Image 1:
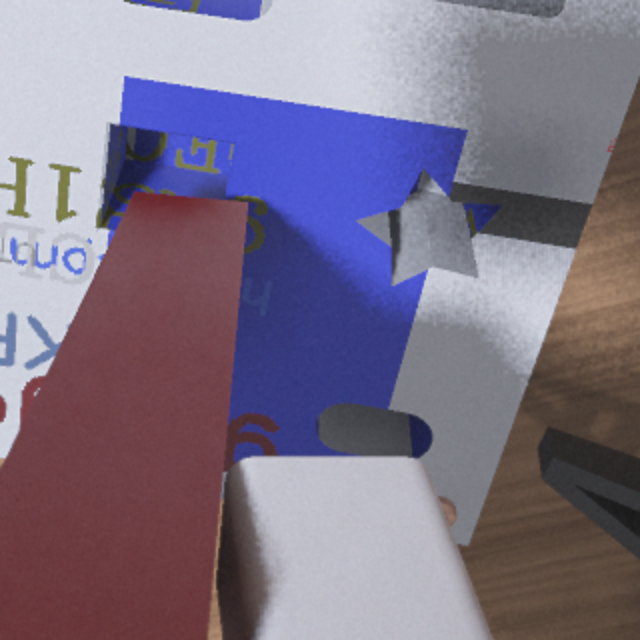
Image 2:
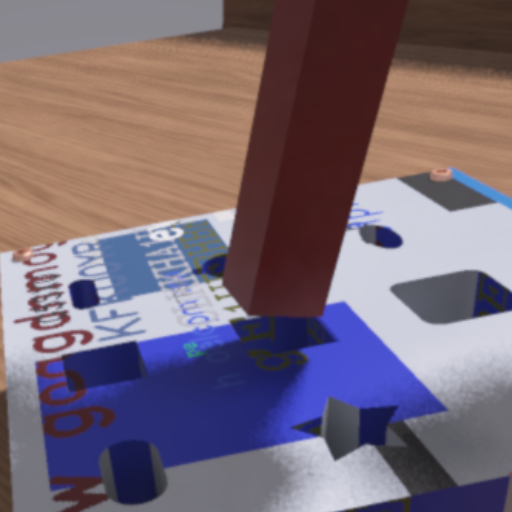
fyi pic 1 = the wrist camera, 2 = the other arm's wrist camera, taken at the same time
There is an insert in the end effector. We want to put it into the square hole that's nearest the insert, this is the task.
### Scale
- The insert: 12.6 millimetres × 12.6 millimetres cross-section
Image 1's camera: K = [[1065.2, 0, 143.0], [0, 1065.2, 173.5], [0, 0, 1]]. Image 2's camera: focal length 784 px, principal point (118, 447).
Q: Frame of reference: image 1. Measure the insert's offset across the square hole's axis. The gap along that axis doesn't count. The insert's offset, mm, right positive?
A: 4.1 mm
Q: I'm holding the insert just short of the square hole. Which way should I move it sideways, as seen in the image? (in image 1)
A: Left.
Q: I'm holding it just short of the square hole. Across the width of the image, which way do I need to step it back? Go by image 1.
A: To the left.
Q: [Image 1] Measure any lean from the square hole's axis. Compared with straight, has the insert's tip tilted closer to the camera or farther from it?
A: Farther from the camera.
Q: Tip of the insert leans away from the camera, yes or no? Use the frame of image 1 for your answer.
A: Yes
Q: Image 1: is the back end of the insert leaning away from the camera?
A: no
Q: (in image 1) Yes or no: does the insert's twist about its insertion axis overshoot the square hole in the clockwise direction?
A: No
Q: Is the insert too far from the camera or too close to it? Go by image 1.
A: Too far from the camera, by 2.5 mm.
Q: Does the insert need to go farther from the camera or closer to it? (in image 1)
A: Closer to the camera, by 2.5 mm.
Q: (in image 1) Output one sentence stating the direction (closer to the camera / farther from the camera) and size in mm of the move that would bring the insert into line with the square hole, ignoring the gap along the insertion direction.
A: Move it 2.5 mm closer to the camera.
